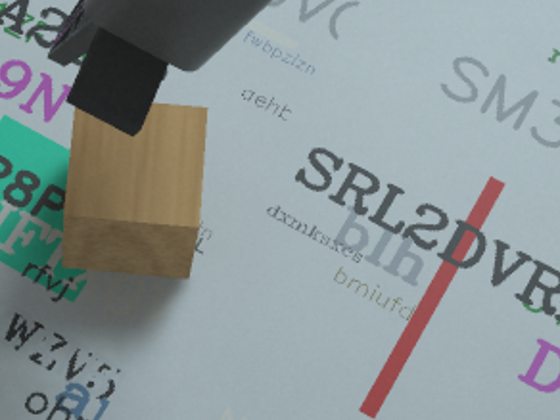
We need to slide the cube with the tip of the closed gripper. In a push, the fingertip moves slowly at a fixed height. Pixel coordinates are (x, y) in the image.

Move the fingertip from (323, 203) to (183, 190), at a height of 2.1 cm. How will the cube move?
It slides along with almost no turn.
